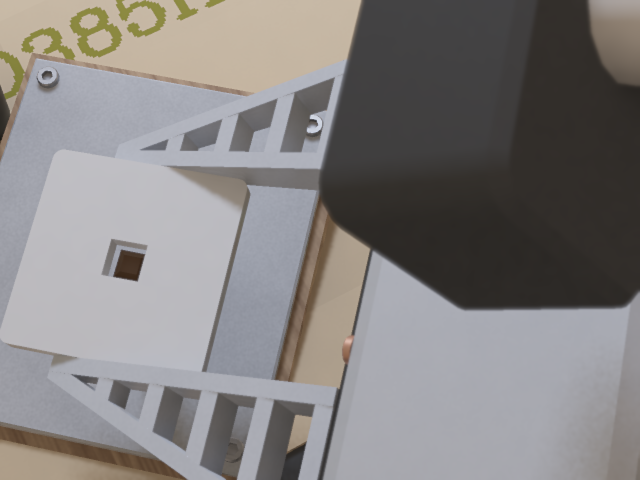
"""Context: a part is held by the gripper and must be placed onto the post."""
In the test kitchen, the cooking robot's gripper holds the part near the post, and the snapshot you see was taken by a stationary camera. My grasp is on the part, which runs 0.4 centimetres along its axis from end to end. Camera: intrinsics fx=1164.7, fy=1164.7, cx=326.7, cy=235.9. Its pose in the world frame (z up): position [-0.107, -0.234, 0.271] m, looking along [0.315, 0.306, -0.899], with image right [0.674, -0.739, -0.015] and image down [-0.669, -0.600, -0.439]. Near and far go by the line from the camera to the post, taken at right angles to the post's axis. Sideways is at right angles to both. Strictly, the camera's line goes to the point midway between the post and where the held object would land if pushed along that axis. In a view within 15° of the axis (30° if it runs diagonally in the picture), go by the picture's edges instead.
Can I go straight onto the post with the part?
No. Tilt the part's tail end 4.2° to the right, pivoting on its leading end. Move the part 1.1 mm further from the camera. Then slide it straight on.
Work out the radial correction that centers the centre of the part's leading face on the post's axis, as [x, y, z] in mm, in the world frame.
[0.5, 1.0, 0.1]
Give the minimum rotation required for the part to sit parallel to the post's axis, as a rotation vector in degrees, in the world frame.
[1, 4, 0]
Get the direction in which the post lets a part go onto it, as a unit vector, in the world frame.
[0.08, 0.05, -1.00]
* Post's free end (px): (130, 264)
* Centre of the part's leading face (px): (129, 266)
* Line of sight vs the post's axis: 22.4°
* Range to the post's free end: 24.7 cm
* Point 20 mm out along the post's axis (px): (110, 230)
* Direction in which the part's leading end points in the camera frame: [0.10, 0.32, 0.94]
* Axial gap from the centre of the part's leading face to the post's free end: 2.3 mm
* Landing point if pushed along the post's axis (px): (132, 269)
